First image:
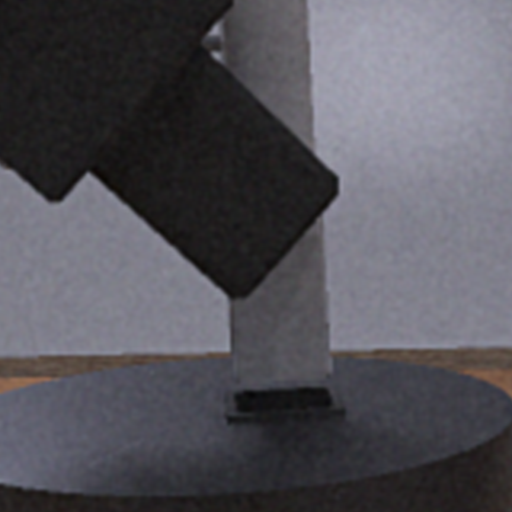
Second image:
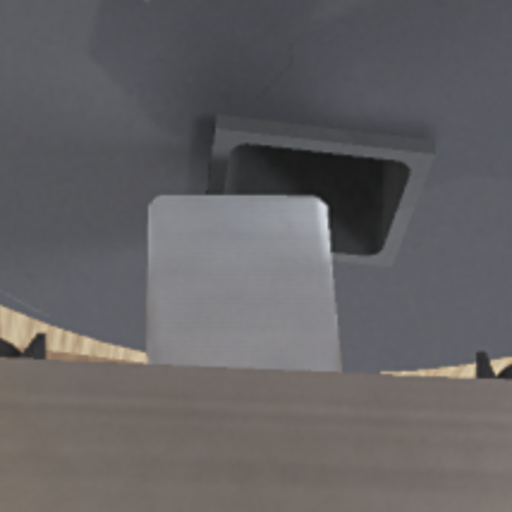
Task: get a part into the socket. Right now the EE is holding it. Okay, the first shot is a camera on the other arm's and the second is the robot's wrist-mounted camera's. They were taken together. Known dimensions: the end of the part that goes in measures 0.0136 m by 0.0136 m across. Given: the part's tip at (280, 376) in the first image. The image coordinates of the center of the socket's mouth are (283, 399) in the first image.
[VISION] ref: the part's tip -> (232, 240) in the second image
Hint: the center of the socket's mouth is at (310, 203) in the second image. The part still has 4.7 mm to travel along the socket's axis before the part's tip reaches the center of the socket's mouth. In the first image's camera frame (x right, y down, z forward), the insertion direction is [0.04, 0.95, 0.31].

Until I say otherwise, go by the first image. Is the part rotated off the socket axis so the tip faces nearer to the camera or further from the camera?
nearer
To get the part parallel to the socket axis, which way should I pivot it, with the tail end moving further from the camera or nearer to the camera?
nearer
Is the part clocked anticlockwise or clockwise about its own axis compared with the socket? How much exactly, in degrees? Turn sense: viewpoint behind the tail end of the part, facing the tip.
anticlockwise, 1°
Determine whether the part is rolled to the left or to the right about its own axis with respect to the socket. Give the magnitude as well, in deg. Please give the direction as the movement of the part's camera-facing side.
right, 1°
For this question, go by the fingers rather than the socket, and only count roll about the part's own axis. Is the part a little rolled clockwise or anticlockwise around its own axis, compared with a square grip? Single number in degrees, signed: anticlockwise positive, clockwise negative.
-6
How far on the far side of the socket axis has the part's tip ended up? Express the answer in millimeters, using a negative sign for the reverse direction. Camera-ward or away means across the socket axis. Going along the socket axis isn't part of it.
-6
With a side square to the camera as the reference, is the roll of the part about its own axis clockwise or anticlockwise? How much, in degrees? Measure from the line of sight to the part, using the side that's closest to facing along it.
anticlockwise, 4°
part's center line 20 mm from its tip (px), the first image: (273, 236)
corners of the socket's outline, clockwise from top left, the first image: (233, 391), (327, 386), (335, 407), (235, 413)
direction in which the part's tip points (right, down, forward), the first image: [0.04, 0.98, 0.20]
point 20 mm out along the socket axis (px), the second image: (301, 422)
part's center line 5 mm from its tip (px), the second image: (235, 294)
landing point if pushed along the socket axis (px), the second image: (236, 192)
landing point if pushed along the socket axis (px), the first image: (282, 408)
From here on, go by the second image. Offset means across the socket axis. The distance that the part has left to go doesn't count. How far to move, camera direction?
1 mm away from the camera.
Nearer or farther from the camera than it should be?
nearer
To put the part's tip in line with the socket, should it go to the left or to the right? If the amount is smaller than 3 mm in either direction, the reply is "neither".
right
